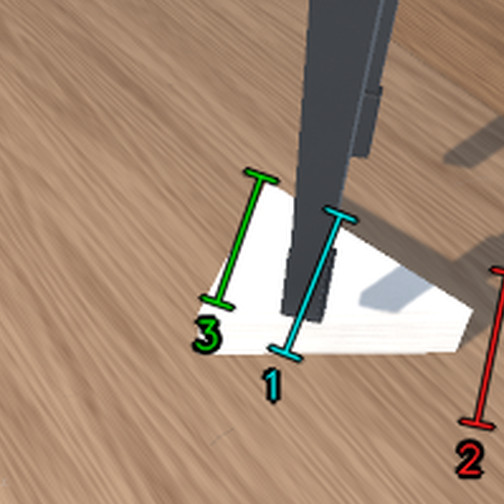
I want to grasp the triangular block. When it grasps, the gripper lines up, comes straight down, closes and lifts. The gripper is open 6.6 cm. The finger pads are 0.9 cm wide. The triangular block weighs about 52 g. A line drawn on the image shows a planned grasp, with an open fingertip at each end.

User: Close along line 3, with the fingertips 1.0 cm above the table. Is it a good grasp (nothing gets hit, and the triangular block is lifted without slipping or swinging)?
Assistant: No
